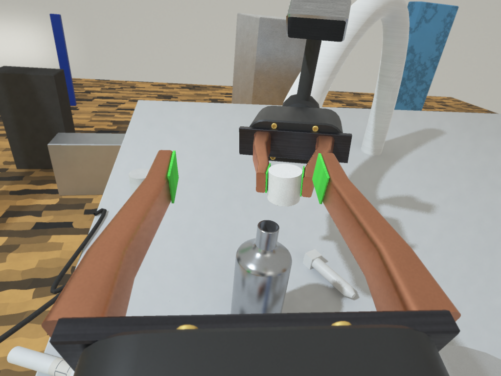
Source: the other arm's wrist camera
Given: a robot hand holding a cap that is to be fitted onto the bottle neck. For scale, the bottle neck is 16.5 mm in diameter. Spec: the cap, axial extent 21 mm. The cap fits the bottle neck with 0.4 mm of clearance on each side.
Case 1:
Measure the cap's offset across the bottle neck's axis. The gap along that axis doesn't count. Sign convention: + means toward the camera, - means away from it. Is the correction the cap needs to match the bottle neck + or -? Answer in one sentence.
The correction is -.
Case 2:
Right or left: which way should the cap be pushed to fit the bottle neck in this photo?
It should be pushed to the left.
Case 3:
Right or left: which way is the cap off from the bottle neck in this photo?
It's off to the right.
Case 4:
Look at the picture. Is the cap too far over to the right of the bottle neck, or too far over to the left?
right
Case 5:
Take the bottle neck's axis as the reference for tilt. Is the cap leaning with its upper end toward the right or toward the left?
Its upper end is leaning toward the left.
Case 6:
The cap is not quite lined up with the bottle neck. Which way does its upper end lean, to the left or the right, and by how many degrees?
To the left, 5°
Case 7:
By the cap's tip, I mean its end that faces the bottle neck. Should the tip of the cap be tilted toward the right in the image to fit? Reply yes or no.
no
